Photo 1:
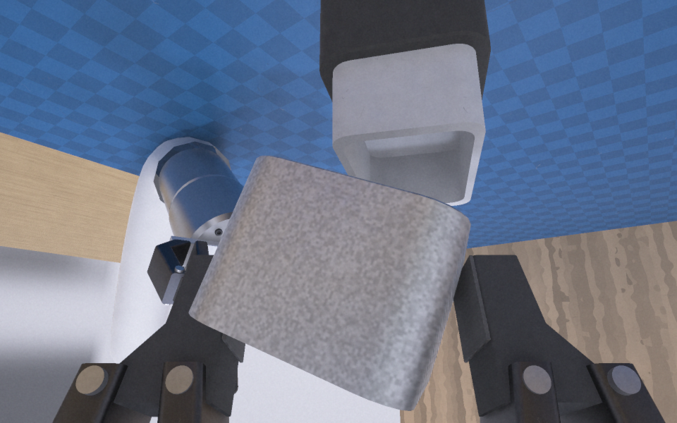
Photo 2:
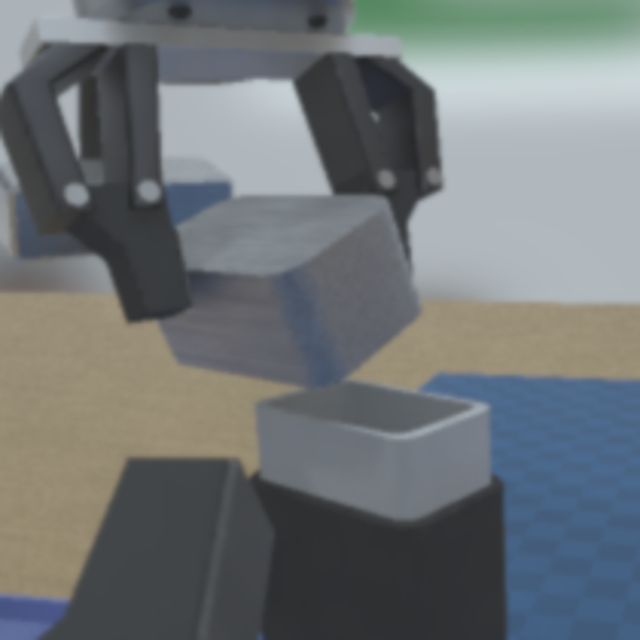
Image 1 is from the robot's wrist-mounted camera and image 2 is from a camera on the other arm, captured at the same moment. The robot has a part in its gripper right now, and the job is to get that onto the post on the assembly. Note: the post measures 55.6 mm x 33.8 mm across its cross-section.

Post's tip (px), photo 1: (412,177)
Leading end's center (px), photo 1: (377,226)
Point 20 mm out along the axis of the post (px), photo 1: (416,248)
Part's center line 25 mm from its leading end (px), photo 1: (339,333)
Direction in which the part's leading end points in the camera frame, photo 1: [0.35, -0.91, 0.20]
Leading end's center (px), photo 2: (296,334)
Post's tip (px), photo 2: (370,405)
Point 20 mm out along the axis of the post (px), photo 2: (365,327)
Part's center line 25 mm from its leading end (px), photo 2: (260,245)
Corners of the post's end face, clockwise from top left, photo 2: (246,404), (342,376), (497,406), (404,441)
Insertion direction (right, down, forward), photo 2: [0.02, 0.97, 0.22]
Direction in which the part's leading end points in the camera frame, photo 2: [0.24, 0.84, 0.49]
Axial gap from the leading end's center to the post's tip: 18.0 mm
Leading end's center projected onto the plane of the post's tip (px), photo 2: (301,402)
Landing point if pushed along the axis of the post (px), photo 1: (375,154)

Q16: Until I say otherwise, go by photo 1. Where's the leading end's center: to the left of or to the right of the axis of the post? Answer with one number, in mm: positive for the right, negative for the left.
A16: -9.1

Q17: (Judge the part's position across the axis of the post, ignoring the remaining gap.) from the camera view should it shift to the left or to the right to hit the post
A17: to the right

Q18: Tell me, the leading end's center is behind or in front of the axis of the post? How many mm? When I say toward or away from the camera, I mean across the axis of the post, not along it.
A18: In front, 16.4 mm

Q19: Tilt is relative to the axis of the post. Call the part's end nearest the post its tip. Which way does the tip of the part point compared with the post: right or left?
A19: Right

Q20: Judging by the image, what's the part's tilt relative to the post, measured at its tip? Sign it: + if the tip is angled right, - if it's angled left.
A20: 21°

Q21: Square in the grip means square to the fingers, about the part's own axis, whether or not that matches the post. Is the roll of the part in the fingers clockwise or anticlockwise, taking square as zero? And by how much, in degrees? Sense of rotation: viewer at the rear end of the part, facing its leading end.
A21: Anticlockwise, 16°

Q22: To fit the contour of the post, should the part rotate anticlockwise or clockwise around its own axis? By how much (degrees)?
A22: Clockwise, 1°

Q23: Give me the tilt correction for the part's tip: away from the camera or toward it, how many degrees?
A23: Away from the camera, 2°

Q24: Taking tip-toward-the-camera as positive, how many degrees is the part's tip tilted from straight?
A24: 2 degrees
